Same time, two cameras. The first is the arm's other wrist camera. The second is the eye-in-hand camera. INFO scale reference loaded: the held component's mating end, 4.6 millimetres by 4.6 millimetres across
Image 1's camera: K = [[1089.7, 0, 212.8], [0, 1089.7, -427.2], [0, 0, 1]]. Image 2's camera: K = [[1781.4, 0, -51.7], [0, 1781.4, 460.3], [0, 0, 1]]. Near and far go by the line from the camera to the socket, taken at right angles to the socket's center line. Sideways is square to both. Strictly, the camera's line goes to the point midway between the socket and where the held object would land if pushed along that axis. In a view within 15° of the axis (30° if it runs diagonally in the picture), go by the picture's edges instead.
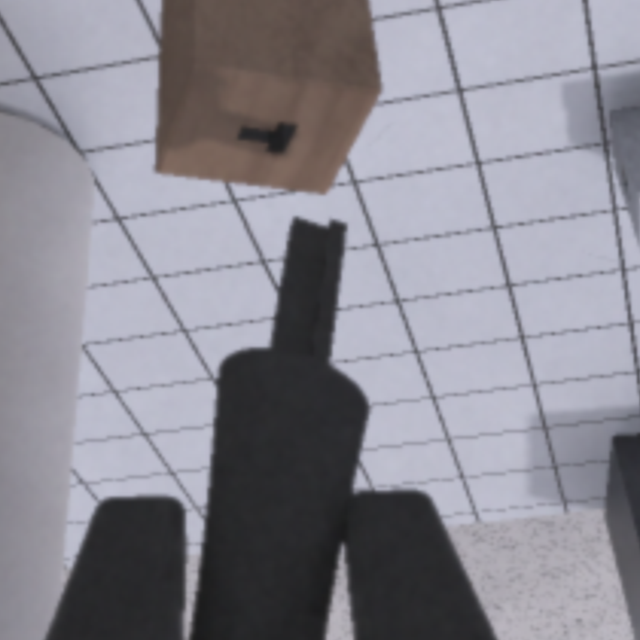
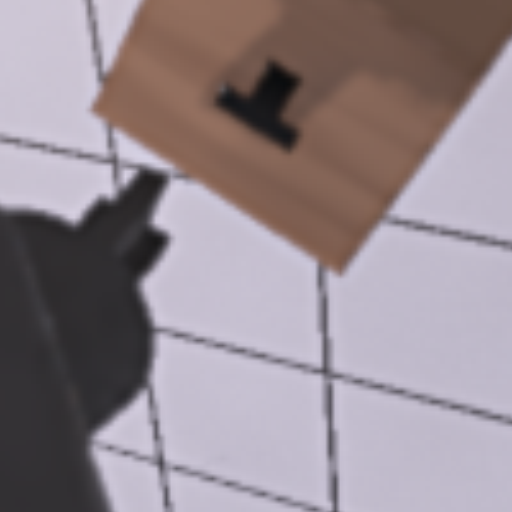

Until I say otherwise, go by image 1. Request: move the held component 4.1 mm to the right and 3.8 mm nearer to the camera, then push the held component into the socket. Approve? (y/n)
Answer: No. That move goes the wrong way. Tilt the held component's tail end 13° to the right and 4° further from the camera, pivoting on its tip. Turn it 4° clockwise, as seen from its tail end. Move the held component 4.1 mm to the left and 3.8 mm nearer to the camera. Then slide it straight in.
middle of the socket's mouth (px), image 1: x=265, y=136
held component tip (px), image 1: x=316, y=228
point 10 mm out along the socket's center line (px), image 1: x=270, y=250
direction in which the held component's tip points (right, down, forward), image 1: [0.22, -0.47, 0.85]
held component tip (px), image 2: x=143, y=203
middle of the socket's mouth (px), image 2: x=268, y=99
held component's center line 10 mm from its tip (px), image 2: x=65, y=290
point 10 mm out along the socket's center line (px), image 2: x=182, y=212
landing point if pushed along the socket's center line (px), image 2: x=197, y=135
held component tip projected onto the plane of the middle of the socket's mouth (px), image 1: x=310, y=157
